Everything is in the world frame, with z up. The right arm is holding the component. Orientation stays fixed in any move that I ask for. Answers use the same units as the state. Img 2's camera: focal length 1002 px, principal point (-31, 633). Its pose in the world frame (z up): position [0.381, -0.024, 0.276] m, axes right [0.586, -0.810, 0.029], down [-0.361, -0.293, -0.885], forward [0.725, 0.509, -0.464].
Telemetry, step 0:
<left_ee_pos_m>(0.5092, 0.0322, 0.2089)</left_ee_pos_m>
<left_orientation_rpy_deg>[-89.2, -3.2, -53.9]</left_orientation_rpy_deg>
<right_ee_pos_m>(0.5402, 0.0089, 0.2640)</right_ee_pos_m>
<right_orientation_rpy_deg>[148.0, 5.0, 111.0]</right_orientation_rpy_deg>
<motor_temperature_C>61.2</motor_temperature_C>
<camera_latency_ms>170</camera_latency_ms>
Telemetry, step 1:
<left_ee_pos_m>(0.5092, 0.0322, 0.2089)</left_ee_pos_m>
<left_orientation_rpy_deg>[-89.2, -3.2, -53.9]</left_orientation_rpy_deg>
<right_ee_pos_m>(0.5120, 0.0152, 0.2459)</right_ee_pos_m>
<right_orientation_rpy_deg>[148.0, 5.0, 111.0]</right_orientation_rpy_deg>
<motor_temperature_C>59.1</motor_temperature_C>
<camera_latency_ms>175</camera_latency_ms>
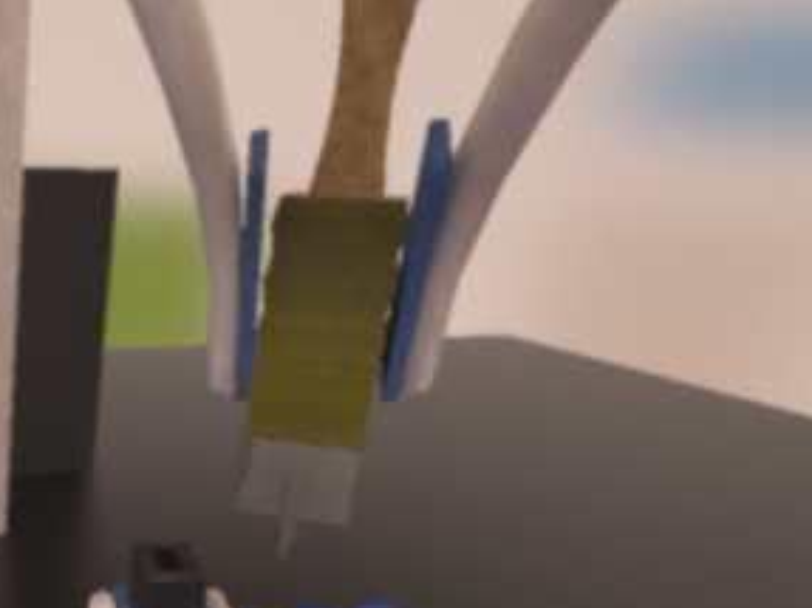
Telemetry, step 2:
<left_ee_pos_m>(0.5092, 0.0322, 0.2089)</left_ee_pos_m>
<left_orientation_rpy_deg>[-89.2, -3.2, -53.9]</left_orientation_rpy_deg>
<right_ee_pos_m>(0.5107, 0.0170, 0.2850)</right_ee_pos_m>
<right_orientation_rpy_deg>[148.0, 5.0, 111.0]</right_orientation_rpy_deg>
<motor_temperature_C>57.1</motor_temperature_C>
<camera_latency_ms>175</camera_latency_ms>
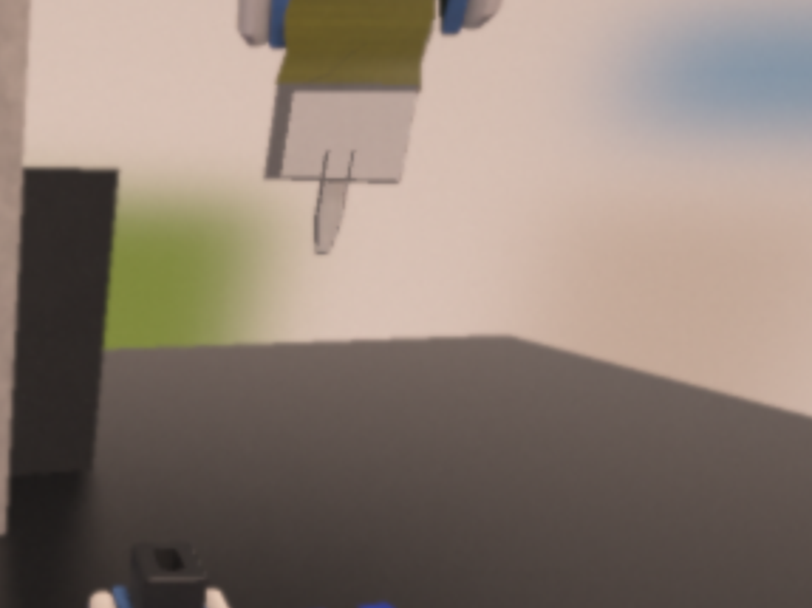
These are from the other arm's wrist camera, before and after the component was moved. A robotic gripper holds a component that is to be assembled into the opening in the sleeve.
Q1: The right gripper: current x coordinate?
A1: 0.5107
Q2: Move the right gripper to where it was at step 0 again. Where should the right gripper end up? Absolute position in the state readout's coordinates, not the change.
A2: (0.5402, 0.0089, 0.2640)
